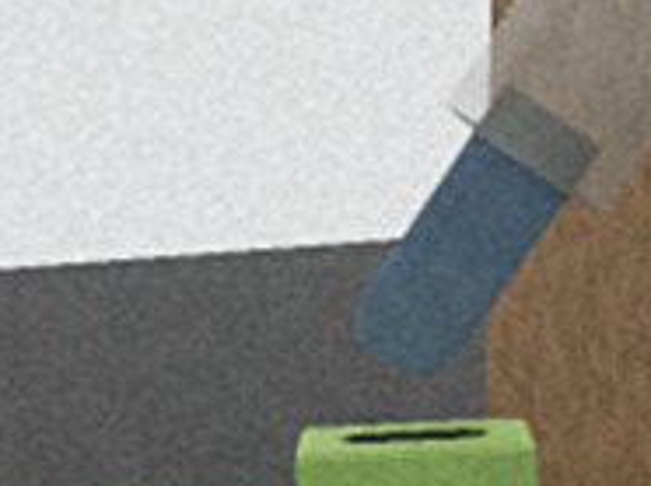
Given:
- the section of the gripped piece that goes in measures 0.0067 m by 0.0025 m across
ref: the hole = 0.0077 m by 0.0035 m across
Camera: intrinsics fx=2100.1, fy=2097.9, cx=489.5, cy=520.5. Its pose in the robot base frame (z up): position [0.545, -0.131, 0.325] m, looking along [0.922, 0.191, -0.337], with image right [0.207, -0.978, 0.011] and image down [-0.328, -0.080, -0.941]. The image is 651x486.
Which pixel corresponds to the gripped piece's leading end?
[388, 357]
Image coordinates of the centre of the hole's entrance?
[414, 435]
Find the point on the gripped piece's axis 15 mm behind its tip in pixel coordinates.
[533, 146]
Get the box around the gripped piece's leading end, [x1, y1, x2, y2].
[356, 335, 419, 378]
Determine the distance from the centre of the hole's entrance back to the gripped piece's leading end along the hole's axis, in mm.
2.6
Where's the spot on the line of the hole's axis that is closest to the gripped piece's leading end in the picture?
[412, 388]
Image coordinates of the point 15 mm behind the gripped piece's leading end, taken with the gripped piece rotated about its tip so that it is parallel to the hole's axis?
[374, 98]
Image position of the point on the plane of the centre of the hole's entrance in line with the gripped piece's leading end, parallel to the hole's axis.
[390, 400]
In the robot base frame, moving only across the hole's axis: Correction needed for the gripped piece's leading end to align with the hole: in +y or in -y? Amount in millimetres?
4.3 mm -y
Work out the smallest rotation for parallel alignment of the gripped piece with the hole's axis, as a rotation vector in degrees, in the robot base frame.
[-37, -2, 4]
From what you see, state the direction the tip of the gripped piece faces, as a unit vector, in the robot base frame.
[-0.13, 0.54, -0.83]
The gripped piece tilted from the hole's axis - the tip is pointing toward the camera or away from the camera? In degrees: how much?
9° away
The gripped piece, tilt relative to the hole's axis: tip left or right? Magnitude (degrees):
36° left
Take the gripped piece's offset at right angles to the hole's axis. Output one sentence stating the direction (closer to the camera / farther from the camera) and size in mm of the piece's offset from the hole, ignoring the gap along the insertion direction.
The piece is 12.5 mm farther from the camera.
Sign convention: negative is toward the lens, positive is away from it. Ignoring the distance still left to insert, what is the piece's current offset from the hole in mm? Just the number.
12.5
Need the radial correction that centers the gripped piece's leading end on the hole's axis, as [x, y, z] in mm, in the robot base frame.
[-11.6, -4.3, 1.7]
